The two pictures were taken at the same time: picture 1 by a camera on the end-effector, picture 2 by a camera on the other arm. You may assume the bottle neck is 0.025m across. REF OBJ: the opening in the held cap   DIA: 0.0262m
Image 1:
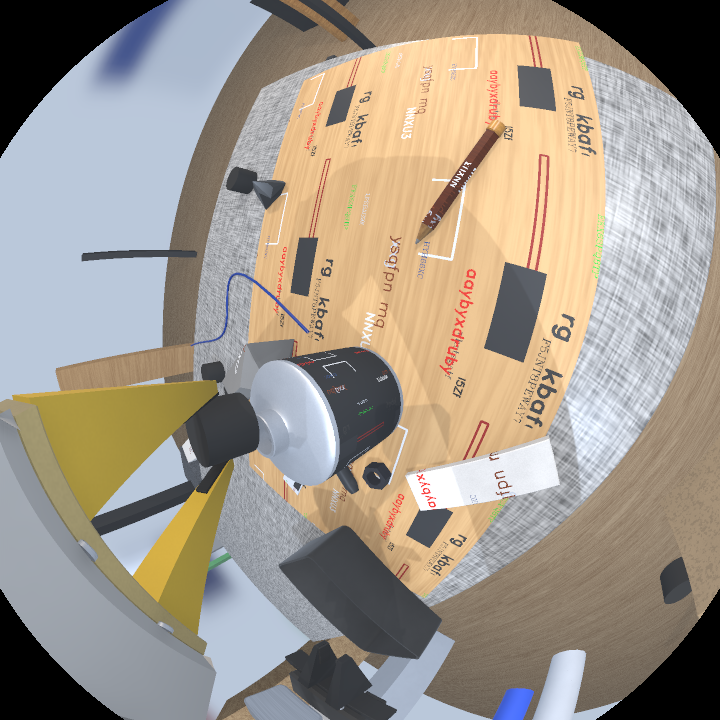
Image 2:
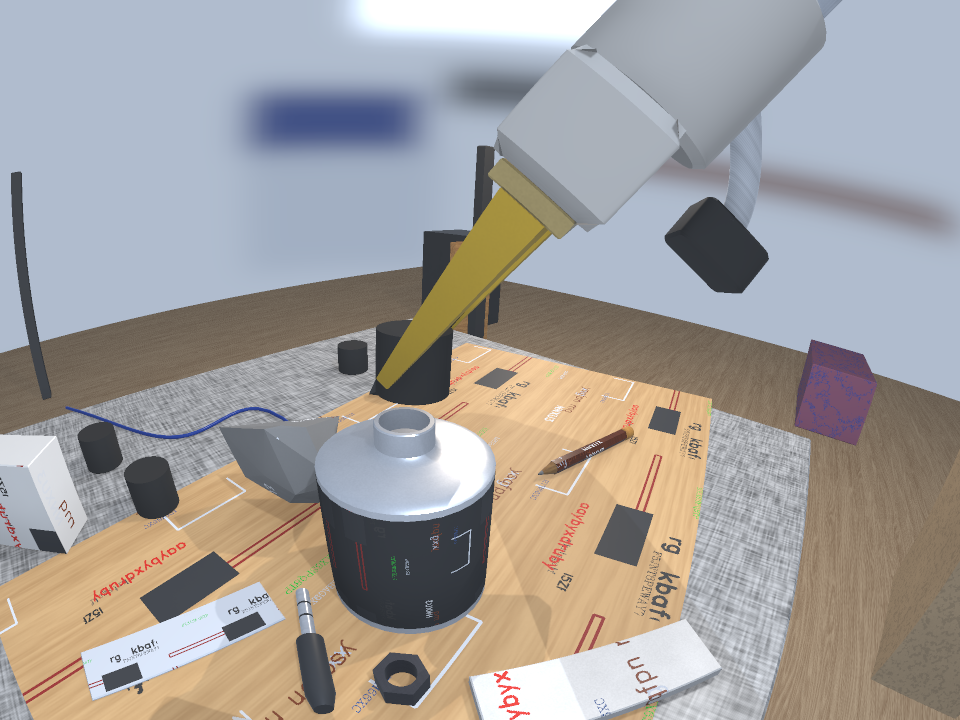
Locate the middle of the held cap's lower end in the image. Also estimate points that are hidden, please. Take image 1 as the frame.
(243, 422)

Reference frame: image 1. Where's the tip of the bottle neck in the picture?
(260, 436)

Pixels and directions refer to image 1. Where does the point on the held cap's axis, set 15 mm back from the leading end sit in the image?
(216, 429)

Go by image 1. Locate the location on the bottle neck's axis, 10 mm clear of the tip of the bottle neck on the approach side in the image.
(244, 442)

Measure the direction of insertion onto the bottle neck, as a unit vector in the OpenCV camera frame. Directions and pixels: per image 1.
[0.58, -0.18, 0.79]

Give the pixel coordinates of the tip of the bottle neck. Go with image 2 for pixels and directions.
(404, 420)

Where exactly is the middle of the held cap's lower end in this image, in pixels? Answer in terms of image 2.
(412, 391)

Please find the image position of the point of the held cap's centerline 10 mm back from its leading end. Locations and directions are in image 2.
(413, 367)

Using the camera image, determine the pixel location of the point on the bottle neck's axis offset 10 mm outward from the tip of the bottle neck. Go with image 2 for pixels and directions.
(403, 397)

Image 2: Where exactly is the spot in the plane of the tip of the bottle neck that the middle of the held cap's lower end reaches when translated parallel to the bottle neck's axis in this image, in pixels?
(412, 409)

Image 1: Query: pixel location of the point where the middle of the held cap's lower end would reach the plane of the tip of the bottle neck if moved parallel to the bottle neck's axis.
(256, 417)

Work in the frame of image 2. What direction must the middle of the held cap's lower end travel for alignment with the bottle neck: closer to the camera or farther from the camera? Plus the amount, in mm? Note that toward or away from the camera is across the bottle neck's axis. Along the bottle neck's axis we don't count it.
10.0 mm closer

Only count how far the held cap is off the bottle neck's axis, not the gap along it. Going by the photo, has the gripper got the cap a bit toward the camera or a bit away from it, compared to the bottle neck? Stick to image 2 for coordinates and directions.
A bit away from the camera, 10.0 mm.

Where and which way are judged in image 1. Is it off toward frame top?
Yes

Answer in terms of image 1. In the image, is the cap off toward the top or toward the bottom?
Top
